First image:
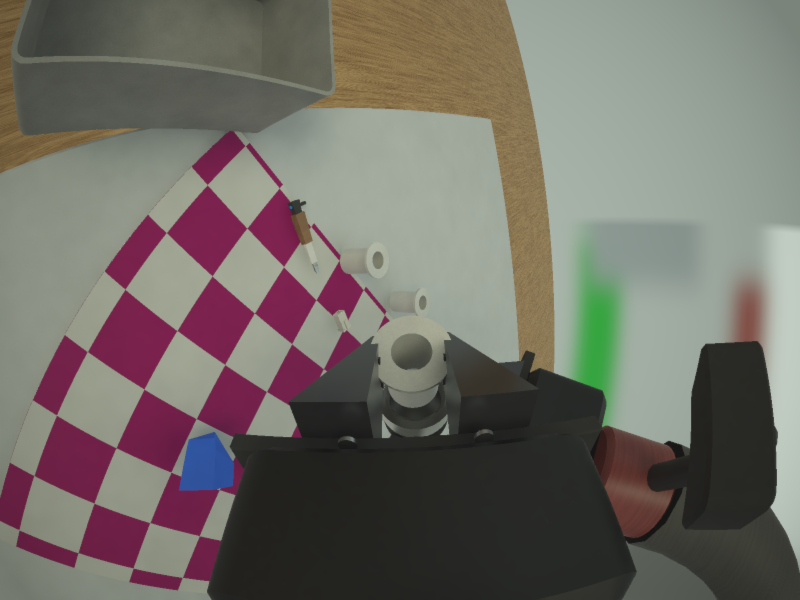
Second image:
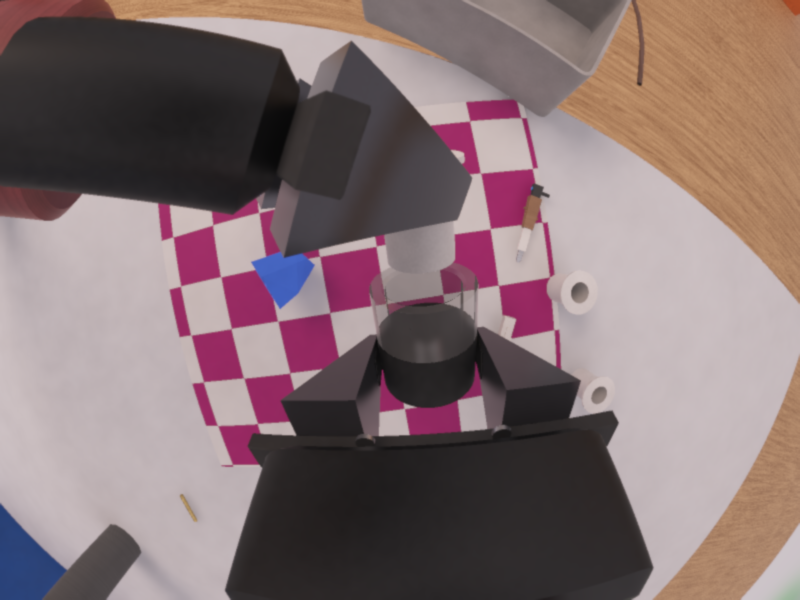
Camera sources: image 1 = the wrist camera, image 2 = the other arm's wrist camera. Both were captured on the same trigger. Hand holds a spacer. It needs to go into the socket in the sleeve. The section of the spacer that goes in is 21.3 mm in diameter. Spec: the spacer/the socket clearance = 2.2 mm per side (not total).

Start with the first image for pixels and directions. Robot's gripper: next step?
It's lined up and straight, so slide it straight in.
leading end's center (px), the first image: (413, 383)
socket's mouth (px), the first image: (415, 390)
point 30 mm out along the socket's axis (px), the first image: (414, 364)
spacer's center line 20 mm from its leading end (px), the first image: (412, 365)
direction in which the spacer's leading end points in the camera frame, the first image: [0.05, 0.56, 0.83]
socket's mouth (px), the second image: (423, 283)
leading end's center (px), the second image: (421, 257)
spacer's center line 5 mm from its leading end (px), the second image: (420, 243)
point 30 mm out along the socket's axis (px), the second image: (416, 192)
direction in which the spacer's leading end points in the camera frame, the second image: [0.10, 0.85, 0.52]
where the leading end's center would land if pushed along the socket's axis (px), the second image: (423, 281)
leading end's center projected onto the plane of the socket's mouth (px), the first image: (413, 390)
